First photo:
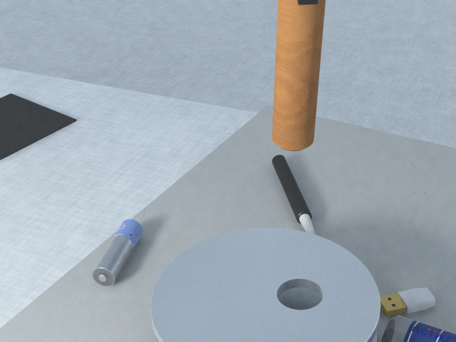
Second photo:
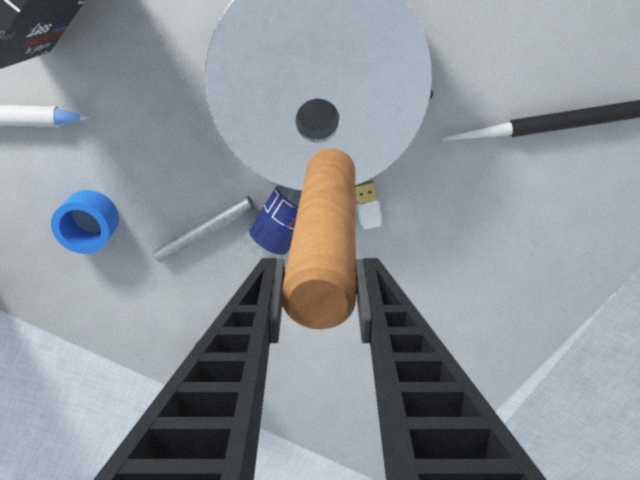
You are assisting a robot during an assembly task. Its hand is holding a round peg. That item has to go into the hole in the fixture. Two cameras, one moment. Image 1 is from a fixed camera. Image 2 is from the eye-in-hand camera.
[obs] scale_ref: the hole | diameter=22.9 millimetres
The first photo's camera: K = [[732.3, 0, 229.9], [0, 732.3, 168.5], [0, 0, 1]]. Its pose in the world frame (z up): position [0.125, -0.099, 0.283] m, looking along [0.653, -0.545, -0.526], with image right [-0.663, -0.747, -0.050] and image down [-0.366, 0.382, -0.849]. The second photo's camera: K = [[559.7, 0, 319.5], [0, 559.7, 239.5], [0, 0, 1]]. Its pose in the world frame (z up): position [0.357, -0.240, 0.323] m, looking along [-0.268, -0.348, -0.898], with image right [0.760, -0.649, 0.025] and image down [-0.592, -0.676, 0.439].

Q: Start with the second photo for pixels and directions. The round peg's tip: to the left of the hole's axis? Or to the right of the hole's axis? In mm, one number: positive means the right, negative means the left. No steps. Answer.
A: 3
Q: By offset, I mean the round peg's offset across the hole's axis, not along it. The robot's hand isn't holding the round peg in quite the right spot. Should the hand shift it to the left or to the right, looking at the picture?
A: It should shift it to the left.
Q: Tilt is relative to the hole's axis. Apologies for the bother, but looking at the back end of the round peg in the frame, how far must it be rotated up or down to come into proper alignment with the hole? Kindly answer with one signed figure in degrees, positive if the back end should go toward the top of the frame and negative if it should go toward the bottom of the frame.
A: +3°
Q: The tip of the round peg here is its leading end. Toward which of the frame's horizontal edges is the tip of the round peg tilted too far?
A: Toward the top edge
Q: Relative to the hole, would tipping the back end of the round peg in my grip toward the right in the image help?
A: Yes
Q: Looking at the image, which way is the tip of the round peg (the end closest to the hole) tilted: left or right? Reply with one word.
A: right
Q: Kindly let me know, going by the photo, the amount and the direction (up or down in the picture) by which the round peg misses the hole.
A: Up, 3 mm
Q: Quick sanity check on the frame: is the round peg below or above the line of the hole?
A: Above
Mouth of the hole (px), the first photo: (299, 293)
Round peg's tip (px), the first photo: (292, 142)
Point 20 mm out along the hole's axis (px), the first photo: (299, 262)
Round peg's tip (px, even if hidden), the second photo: (331, 169)
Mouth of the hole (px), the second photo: (317, 121)
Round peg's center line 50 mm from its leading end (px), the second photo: (324, 232)
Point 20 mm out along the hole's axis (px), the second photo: (318, 131)
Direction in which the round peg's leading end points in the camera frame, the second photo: [0.05, -0.48, 0.87]
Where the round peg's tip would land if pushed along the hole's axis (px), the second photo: (323, 115)
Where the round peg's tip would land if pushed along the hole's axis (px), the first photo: (293, 289)
